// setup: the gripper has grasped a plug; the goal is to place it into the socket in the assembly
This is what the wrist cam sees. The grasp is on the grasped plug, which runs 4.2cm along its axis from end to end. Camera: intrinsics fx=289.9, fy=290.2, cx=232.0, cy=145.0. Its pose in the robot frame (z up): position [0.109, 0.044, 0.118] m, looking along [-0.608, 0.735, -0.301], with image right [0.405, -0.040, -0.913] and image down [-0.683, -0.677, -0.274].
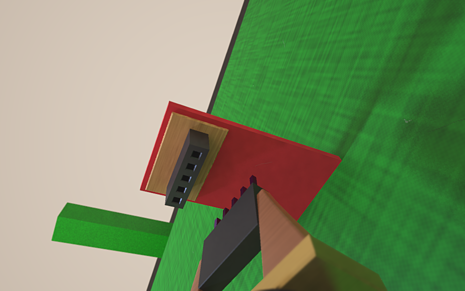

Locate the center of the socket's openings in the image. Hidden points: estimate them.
(185, 179)

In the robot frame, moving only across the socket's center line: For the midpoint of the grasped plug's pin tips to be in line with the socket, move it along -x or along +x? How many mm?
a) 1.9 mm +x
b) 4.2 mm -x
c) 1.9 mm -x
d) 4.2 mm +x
c

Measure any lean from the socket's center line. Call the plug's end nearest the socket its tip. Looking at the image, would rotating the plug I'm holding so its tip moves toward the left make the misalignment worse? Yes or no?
No

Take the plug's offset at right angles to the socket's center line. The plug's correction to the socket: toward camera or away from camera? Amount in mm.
Toward camera, 8.6 mm.

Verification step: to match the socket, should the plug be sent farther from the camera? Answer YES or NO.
NO

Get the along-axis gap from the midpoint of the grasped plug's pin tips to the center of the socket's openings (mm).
9.2

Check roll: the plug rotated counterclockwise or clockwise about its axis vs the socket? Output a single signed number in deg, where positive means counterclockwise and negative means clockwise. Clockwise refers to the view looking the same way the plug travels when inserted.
-11.6

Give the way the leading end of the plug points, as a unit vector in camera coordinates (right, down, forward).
[0.00, -0.42, 0.91]

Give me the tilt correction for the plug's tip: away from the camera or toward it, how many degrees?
Toward the camera, 8.5°

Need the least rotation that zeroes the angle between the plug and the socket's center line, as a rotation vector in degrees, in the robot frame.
[9, 2, -5]

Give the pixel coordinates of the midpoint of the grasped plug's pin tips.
(234, 199)

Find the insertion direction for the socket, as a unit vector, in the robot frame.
[-0.17, 0.98, 0.00]

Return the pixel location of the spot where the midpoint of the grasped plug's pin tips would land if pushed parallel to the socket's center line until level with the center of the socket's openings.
(232, 187)
